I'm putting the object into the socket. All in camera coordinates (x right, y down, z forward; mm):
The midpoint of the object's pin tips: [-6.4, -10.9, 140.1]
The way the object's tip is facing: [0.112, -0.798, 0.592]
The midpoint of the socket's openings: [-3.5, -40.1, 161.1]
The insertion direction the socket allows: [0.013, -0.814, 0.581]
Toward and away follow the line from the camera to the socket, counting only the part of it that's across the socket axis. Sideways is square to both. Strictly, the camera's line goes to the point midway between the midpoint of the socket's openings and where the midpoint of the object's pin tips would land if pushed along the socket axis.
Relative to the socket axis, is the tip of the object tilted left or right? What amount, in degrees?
5.7° right
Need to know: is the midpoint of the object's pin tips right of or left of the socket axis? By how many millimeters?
2.4 mm left
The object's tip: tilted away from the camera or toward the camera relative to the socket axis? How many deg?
0.7° away
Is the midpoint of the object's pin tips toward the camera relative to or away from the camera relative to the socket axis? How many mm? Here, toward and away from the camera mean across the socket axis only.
0.0 mm
